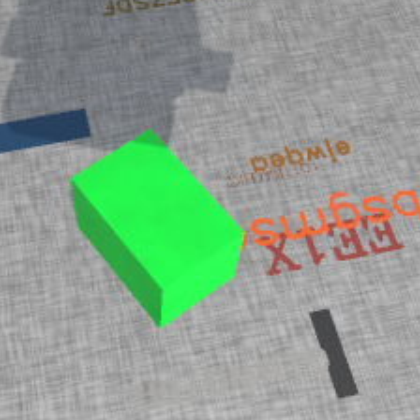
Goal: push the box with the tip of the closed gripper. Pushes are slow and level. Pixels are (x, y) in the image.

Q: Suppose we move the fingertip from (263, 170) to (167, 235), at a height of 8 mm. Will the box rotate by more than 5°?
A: No

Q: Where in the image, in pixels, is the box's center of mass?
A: (155, 229)
